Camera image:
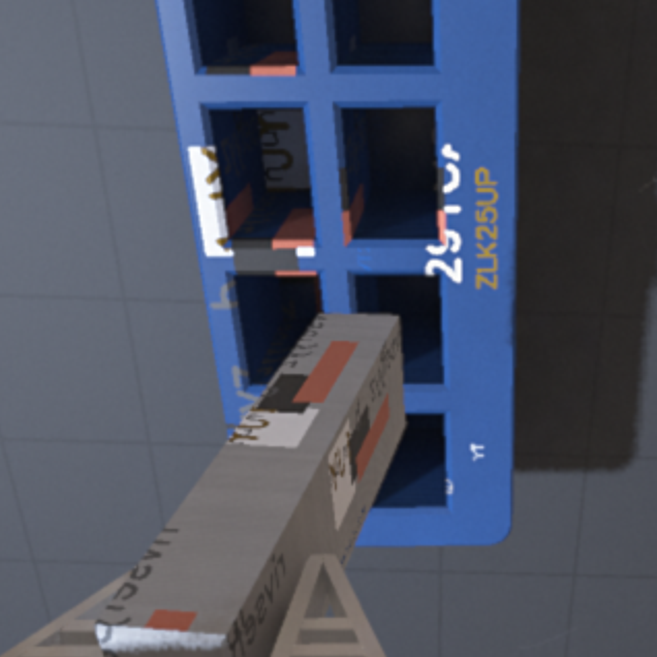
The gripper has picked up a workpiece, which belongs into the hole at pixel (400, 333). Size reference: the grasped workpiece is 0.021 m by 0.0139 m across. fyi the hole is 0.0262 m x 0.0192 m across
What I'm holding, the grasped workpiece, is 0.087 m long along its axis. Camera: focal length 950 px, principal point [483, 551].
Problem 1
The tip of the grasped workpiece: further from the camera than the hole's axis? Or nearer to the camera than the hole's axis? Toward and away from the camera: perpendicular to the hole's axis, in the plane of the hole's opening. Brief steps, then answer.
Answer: Tip at [365, 368], hole at [400, 333]
Gap along the axis ≈ 45.9 mm
Pushed straight in, it lands at [385, 288]
Its miss has a component of 39.5 px nearer to the camera
Scale that way ≈ 4.32 px/mm
Offset = 39.5 / 4.32 = 9.1 mm
=> nearer
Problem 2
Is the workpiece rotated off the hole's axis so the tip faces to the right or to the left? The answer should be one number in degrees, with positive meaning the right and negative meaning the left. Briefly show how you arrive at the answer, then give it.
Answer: Tip at [365, 368]
50 mm back along its center line: [281, 520]
If it were straight, that would be at [329, 510]
The difference has a component of 45.1 px to the left
At about 7.42 px/mm, that's 45.1 / 7.42 = 6.1 mm
Its rear end leans asin(6.1 / 50) = 7° that way, so its tip points to the right
=> +7
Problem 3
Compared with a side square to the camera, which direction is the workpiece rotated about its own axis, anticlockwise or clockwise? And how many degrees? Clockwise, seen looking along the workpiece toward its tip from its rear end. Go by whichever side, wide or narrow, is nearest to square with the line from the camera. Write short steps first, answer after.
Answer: Across its tip, its midline runs from [330, 367] to [399, 370]
Square to the camera, that would run from [333, 350] to [396, 386]
So it's rolled about 30° anticlockwise
=> 30° anticlockwise
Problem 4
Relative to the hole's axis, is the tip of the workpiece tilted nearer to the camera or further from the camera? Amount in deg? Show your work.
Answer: If it were straight, the workpiece would be seen about 23° from end-on
It's seen about 28° from end-on
Its rear end leans 28 - 23 = 5° further from the camera, so its tip points nearer to the camera
=> 5° nearer
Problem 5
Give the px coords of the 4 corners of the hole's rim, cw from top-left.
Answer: [353, 275], [440, 275], [444, 386], [362, 387]
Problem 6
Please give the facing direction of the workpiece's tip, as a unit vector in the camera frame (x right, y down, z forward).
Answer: [0.13, -0.57, 0.81]
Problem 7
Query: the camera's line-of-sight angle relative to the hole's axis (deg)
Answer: 21
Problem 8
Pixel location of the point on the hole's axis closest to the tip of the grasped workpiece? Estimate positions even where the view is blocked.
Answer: [383, 420]
